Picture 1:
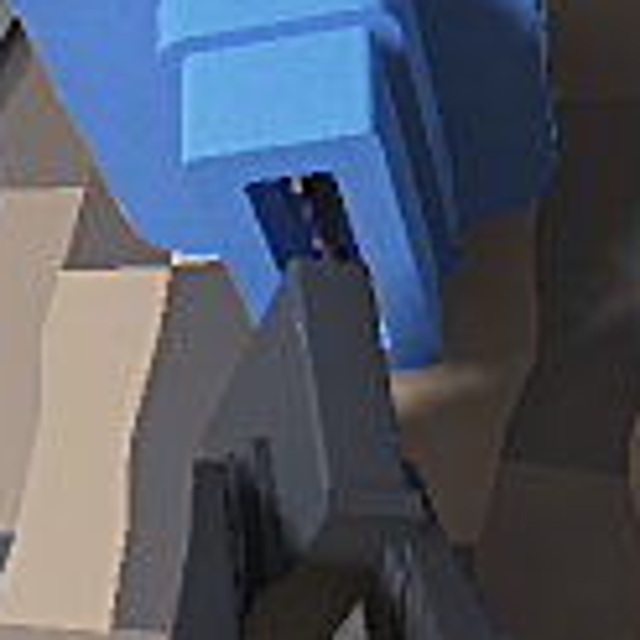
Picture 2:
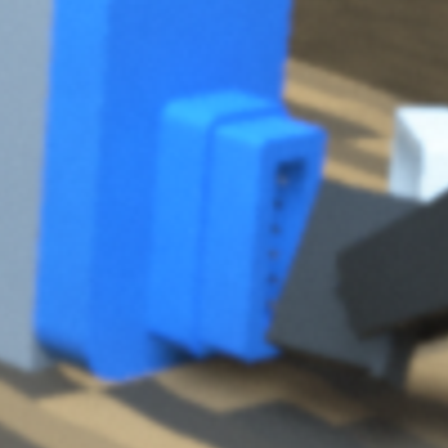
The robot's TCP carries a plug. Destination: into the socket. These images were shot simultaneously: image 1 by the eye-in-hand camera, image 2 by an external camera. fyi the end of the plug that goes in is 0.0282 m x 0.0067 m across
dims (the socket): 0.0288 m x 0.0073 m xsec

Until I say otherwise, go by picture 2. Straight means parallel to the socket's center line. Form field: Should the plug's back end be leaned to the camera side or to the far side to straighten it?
The back end should be leaned 6° to the camera side.
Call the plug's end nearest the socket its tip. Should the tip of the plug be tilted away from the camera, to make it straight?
Yes
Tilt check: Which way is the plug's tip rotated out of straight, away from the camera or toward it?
The tip is rotated 6° toward the camera.
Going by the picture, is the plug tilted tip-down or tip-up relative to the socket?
tip-down
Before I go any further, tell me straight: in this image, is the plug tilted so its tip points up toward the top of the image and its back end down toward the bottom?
No
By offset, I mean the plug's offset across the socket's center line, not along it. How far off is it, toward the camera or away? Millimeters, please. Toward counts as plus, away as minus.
+4 mm
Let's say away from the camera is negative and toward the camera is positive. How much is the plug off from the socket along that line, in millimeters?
+4 mm
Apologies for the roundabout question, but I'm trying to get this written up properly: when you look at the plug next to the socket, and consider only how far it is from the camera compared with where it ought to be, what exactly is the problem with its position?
It's too close to the camera
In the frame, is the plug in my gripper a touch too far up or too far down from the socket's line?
down
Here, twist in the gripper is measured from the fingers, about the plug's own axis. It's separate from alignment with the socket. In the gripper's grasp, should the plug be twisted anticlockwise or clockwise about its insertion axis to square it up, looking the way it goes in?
Anticlockwise
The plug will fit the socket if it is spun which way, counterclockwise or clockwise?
counterclockwise
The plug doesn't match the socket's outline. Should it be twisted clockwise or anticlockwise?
anticlockwise
